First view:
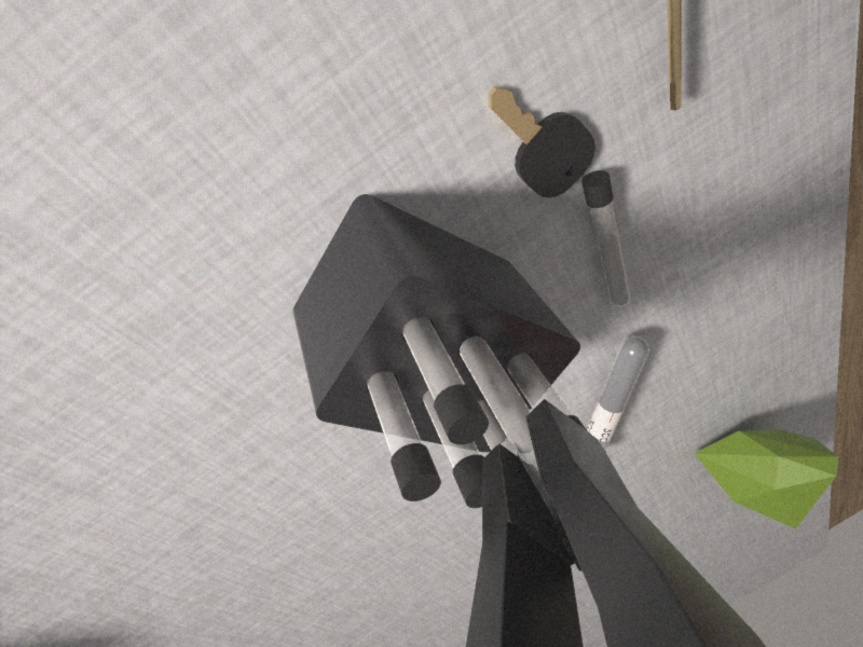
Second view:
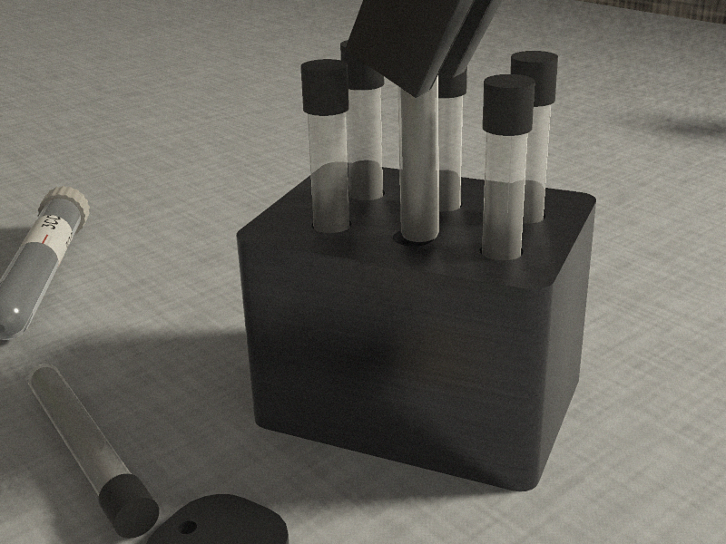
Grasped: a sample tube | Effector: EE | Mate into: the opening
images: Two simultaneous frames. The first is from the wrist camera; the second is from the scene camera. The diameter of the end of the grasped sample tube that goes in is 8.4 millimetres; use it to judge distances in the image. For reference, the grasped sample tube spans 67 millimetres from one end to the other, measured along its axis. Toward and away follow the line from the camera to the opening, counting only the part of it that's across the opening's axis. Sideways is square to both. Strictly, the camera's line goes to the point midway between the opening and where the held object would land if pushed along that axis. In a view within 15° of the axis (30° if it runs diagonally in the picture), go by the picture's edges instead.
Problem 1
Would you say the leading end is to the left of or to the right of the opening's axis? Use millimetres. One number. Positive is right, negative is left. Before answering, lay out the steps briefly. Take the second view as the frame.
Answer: Leading end at (420, 235), opening at (413, 237)
Gap along the axis ≈ 1.5 mm
Pushed straight in, it lands at (420, 241)
Its miss has a component of 6.5 px right
Scale that way ≈ 4.48 px/mm
Offset = 6.5 / 4.48 = 1.5 mm
=> 1.5

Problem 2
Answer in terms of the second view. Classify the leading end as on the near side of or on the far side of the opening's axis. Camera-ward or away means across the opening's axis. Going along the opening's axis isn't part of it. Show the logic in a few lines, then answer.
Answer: The second view: leading end at (420, 235), opening at (413, 237)
The first view: leading end at (471, 346), opening at (472, 348)
Let g be the gap along the axis, d the offset away from the second view's camera, and s the offset to the right in the second view
s ≈ 1.5 mm
In the second view it looks 0.5 mm out along the axis: 0.91 g + 0.42 d = 0.5
In the first view it looks 0.2 mm across the axis (right is positive): -0.63 d - 0.77 s = 0.2
Solving: g = 1.5 mm, d = -2.2 mm
=> Near side

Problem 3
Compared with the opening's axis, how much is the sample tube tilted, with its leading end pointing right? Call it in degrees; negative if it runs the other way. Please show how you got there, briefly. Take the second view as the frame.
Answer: Leading end at (420, 235)
30 mm back along its center line: (418, 102)
If it were straight, that would be at (420, 103)
The difference has a component of 2.1 px left
At about 4.84 px/mm, that's 2.1 / 4.84 = 0.4 mm
Its tail end leans asin(0.4 / 30) = 1° that way, so its leading end points right
=> 1

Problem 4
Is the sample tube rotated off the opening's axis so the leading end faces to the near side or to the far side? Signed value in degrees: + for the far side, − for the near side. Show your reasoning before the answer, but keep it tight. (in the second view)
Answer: Leading end at (420, 235)
30 mm back along its center line: (418, 102)
If it were straight, that would be at (420, 103)
The difference has a component of 1.0 px to the far side
At about 1.42 px/mm, that's 1.0 / 1.42 = 0.7 mm
Its tail end leans asin(0.7 / 30) = 1° that way, so its leading end points to the near side
=> -1

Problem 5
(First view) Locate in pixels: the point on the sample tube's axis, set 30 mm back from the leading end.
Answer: (517, 421)

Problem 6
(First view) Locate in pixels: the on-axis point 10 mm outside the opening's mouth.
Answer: (485, 370)

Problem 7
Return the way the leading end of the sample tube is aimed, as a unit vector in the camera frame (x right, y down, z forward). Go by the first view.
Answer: [-0.33, -0.60, 0.73]

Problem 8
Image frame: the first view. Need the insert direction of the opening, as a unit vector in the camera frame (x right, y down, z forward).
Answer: [-0.32, -0.58, 0.75]

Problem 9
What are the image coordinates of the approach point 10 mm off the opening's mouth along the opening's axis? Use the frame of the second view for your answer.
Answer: (413, 196)

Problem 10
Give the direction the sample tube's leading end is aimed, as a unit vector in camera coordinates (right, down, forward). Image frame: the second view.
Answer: [0.04, 0.90, 0.44]

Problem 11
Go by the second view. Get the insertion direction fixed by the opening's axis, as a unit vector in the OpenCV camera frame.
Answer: [0.03, 0.89, 0.46]

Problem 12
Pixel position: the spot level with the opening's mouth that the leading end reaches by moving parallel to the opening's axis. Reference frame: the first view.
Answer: (470, 343)

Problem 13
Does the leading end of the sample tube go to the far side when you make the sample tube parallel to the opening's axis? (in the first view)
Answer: Yes

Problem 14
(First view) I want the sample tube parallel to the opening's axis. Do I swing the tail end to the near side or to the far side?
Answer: Near side
